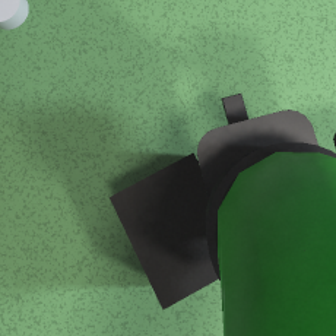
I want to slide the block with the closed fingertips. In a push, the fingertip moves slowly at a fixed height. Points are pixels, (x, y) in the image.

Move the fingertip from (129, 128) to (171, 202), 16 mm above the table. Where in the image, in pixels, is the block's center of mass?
(180, 223)

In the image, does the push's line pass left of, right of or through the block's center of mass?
Through it

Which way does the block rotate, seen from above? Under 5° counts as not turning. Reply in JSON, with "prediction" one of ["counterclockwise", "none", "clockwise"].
{"prediction": "none"}
